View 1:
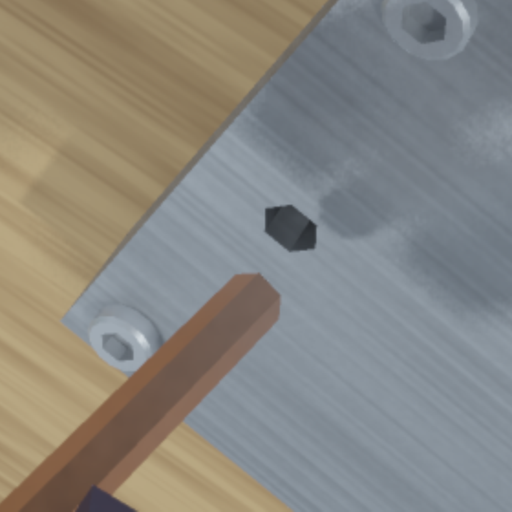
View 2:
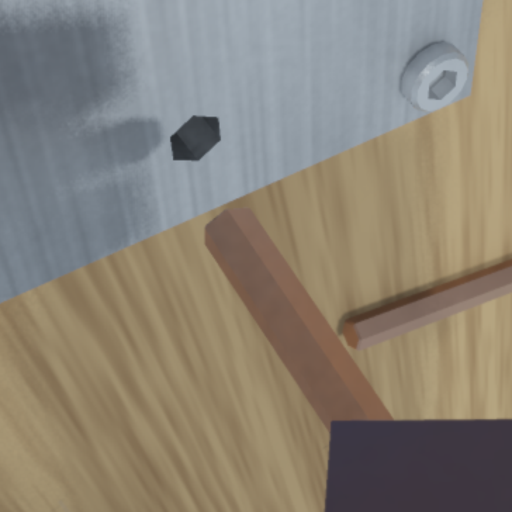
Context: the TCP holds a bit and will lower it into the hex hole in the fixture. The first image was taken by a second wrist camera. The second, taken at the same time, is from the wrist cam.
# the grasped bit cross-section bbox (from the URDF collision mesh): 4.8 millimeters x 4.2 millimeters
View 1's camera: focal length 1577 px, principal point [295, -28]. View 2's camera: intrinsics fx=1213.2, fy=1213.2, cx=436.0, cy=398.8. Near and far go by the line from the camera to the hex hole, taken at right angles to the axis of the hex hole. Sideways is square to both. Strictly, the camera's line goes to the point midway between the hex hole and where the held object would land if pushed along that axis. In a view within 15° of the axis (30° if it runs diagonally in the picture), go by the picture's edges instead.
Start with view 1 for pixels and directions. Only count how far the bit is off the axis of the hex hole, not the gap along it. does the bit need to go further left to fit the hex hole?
yes

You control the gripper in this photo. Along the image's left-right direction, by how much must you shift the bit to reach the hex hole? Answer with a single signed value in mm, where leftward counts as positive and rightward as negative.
+0.8 mm

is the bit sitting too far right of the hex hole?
yes

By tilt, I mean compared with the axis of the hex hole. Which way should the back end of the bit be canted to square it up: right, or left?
It should be canted right.

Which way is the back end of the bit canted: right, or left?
It's canted left.

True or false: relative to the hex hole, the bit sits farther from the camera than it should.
False

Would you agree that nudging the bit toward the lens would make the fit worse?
Yes

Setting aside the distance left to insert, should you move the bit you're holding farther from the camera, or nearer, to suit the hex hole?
Farther

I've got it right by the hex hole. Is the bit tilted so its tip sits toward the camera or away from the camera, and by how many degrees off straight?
Tip away from the camera, 2°

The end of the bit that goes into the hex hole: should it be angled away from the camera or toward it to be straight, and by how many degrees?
Toward the camera, 2°
